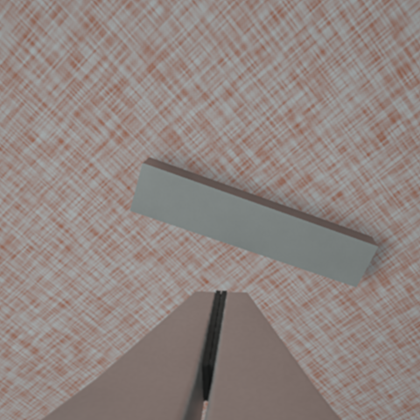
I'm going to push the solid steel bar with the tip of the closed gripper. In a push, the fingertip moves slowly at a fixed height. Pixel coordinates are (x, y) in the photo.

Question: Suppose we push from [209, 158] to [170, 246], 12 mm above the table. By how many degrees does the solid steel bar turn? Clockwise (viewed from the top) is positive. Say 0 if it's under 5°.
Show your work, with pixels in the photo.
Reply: In the photo, it goes mostly down.
The center of mass is at [256, 224].
The push's line passes left of the center of mass.
Pushing down, left of the center of mass, turns it counterclockwise.
Answer: -35
